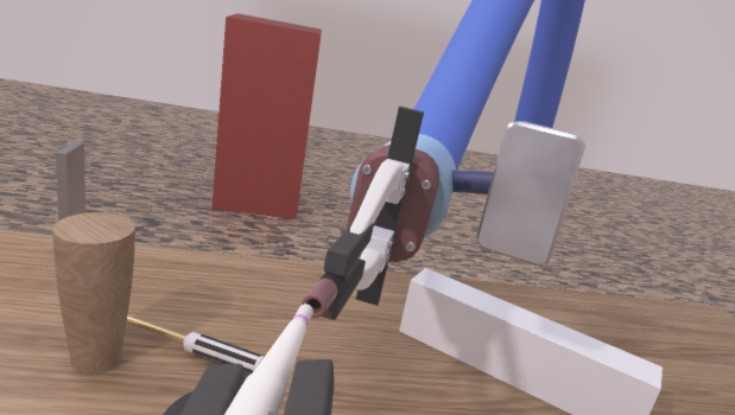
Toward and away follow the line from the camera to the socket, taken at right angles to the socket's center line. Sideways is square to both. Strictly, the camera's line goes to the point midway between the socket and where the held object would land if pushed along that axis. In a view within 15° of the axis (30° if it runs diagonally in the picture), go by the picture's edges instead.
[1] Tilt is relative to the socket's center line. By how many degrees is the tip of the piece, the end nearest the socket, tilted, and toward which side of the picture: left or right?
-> 5° to the left
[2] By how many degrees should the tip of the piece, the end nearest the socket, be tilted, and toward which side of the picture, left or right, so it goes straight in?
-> 5° to the right
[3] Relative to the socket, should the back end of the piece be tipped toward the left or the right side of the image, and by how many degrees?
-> Toward the left side, 5 degrees
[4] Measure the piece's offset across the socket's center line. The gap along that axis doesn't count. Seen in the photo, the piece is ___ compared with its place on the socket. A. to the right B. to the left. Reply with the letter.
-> B
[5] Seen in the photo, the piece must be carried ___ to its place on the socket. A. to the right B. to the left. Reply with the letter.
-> A
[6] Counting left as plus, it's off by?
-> 1.0 mm
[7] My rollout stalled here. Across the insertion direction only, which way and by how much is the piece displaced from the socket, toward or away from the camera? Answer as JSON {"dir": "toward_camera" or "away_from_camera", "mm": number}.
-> {"dir": "toward_camera", "mm": 0.9}
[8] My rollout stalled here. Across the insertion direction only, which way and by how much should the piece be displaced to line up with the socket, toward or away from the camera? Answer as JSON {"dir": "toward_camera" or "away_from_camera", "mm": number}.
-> {"dir": "away_from_camera", "mm": 0.9}
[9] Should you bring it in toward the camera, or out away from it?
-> Out away from it
